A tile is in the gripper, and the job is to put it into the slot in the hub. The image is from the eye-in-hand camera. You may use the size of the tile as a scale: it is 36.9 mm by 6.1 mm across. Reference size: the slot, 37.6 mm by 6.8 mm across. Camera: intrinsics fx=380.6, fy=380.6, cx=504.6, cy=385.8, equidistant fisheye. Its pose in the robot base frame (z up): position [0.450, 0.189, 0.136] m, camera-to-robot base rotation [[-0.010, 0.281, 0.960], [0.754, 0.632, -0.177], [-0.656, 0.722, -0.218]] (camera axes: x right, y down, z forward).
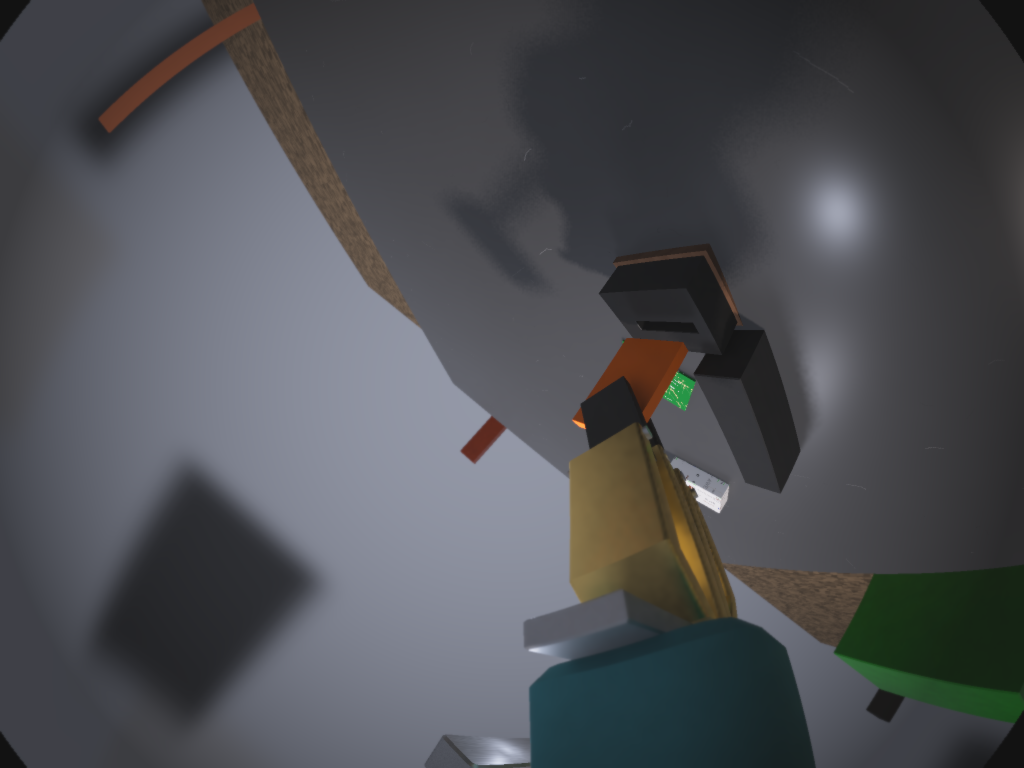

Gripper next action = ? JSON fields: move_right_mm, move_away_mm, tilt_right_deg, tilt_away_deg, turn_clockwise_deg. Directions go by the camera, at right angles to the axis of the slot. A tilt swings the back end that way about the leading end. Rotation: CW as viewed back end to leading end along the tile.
{"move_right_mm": -0.2, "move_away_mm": -0.2, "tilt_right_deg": 0, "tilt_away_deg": 0, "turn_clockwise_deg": 0}
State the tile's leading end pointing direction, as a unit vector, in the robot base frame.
[-0.06, -0.08, -0.99]
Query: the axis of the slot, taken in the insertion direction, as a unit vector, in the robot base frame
[-0.06, -0.08, -0.99]
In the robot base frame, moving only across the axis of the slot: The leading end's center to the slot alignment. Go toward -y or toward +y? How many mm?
0.3 mm -y
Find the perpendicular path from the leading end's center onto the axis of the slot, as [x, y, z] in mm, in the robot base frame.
[-0.2, -0.3, 0.0]
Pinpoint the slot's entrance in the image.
(665, 326)
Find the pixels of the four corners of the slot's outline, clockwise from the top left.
(635, 321), (692, 323), (698, 333), (641, 330)
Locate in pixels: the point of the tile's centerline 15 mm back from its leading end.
(641, 367)
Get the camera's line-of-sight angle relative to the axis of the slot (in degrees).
59.0
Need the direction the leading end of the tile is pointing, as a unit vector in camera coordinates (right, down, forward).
[0.59, -0.79, 0.17]
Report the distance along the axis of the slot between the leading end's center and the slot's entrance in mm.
10.9 mm
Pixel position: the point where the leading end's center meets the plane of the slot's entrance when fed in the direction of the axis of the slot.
(665, 327)
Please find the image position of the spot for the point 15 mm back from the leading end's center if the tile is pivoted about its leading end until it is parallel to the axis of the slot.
(641, 367)
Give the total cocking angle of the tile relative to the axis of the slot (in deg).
0.0
